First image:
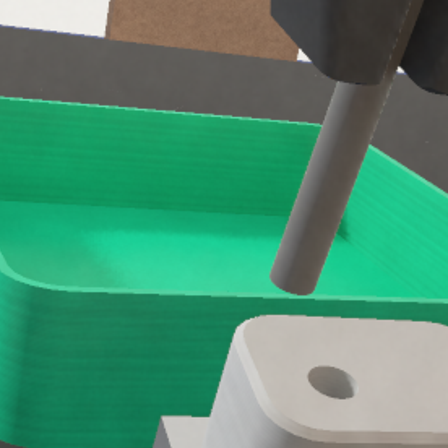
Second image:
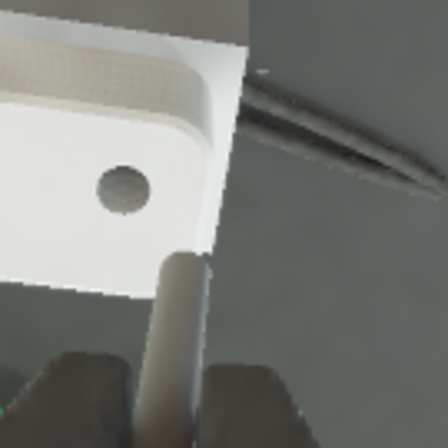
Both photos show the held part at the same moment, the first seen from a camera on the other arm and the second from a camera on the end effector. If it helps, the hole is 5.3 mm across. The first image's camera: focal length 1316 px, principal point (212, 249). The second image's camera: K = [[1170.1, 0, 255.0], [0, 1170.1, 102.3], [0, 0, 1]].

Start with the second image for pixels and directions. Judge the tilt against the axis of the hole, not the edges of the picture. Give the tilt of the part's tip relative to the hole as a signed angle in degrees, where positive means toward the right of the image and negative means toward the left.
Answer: +3°
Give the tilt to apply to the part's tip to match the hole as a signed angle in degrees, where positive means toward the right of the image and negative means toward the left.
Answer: -3°
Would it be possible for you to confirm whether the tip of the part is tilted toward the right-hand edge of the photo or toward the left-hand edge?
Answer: It is tilted toward the right-hand edge.
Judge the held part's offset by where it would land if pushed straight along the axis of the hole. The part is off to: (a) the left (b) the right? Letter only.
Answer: b
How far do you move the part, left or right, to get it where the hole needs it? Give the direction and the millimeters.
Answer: 6 mm left
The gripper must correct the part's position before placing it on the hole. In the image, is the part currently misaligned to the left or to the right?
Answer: To the right
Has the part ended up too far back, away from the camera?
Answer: Yes
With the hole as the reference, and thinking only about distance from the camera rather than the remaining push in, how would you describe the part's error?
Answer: Further from the camera than the target
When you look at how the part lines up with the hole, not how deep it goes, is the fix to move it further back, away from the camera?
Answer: No
